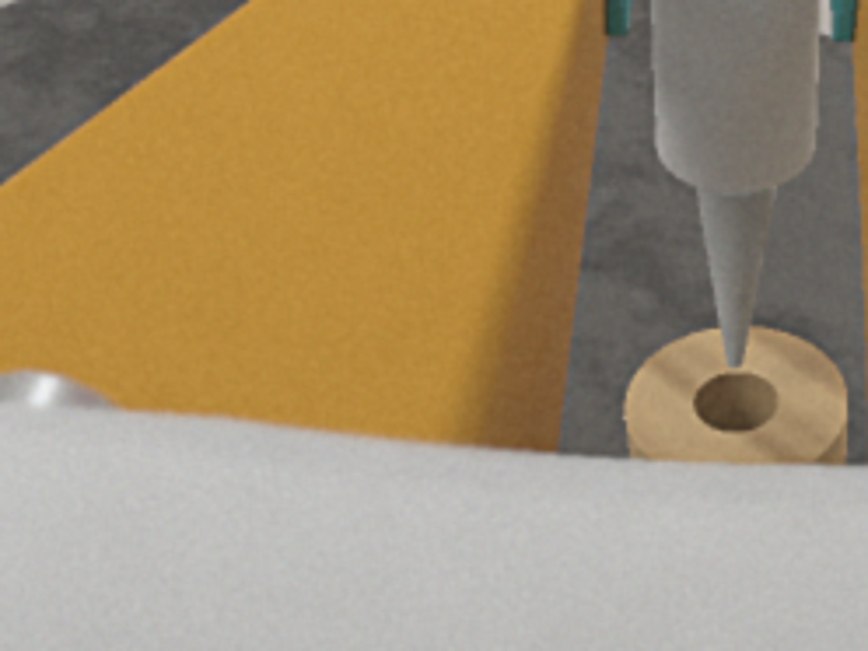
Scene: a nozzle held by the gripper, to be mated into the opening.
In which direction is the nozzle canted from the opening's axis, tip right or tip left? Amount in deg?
Left, 2°
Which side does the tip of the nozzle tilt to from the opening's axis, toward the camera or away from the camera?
Away
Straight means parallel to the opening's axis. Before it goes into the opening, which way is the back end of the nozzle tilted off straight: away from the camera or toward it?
The back end is tilted 2° toward the camera.
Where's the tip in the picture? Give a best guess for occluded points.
(734, 362)
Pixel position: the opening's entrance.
(736, 401)
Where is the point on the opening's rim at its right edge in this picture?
(778, 399)
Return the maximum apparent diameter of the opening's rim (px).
86 px
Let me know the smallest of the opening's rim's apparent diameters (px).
60 px
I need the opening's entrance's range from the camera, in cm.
13.0 cm
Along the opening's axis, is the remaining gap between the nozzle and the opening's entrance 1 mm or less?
No
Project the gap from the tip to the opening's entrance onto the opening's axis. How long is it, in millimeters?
4 mm
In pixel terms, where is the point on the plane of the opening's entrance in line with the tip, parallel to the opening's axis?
(736, 395)
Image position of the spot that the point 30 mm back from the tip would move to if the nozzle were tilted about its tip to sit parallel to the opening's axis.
(721, 91)
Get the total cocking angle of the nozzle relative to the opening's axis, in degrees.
3°
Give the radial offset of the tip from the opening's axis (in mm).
1 mm
